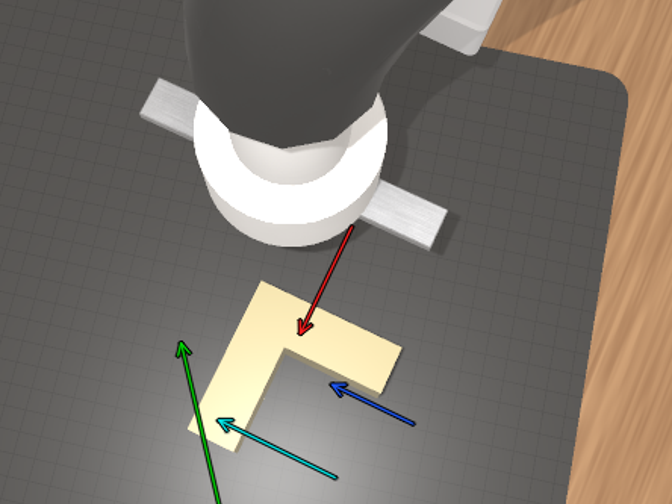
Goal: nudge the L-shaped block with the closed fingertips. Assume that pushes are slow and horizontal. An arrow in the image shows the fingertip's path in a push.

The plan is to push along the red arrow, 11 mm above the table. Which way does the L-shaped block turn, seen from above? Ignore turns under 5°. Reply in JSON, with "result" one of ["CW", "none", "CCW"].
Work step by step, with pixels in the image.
The push goes from [351, 226] to [300, 333].
In the image, it goes mostly down.
The center of mass is at [285, 361].
The push's line passes through the center of mass.
Pushing down, through the center of mass, slides it with almost no turn.
Answer: {"result": "none"}
